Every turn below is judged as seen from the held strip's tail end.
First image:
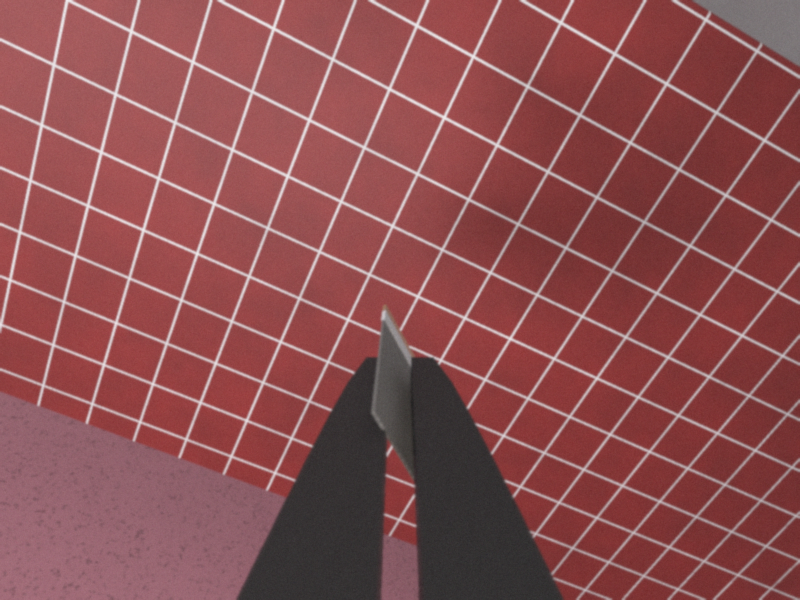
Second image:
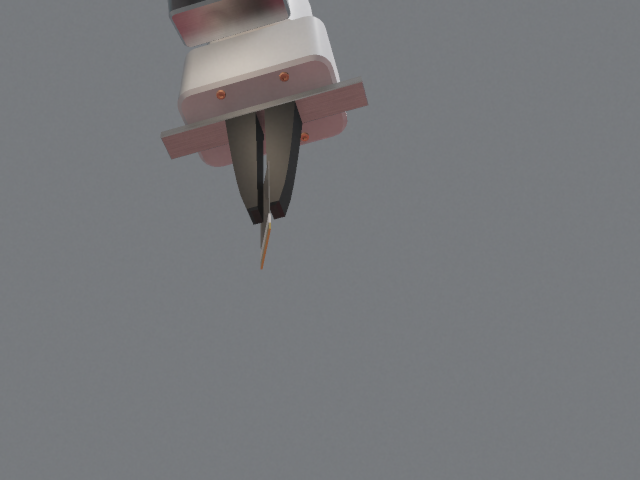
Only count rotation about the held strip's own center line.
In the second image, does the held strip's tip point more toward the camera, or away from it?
toward
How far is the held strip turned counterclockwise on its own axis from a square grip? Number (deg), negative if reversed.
27
